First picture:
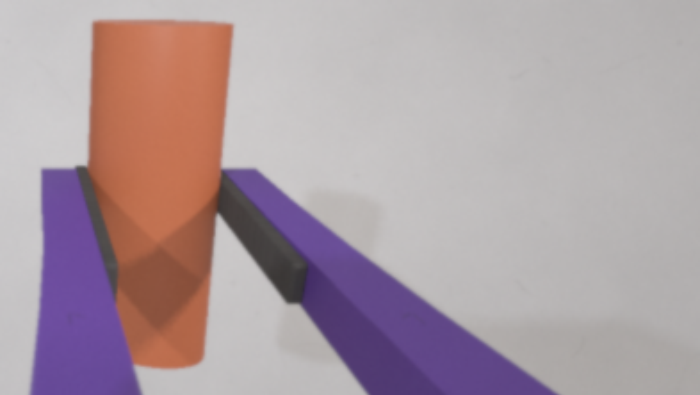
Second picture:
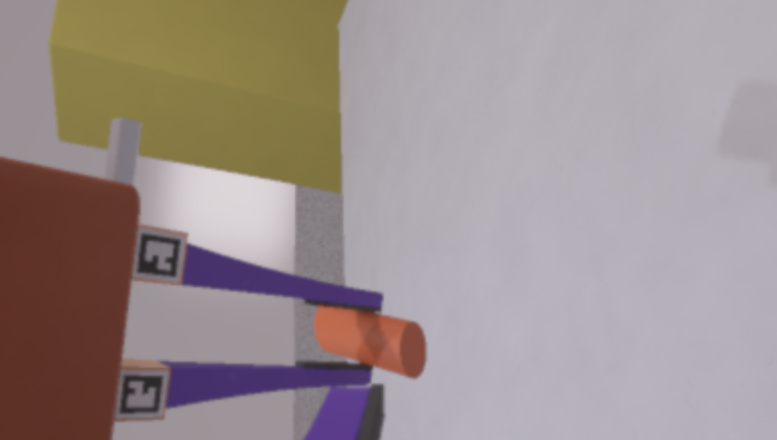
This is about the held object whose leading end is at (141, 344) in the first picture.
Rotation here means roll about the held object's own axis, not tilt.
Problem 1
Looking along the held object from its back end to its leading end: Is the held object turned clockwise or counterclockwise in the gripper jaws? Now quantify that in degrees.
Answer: Clockwise, 17.9°

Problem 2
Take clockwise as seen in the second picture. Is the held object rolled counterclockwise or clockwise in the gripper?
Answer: Counterclockwise

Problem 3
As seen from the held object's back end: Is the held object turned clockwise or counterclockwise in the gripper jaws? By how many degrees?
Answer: Clockwise, 17.9°

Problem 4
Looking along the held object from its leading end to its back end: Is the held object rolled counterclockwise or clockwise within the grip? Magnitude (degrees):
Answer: Counterclockwise, 17.9°
